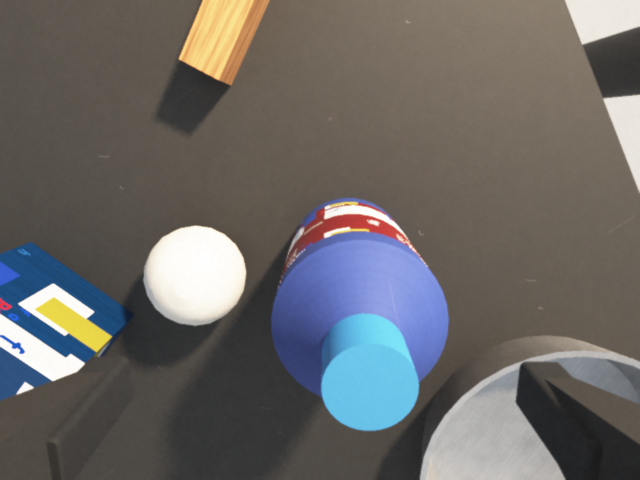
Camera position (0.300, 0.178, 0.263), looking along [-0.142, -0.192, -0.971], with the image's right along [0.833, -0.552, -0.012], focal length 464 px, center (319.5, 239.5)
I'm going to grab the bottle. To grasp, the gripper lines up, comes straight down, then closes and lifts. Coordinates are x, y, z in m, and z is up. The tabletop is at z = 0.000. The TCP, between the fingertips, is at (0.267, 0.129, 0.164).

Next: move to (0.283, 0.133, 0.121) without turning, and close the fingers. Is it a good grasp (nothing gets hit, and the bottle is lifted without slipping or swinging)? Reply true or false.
false
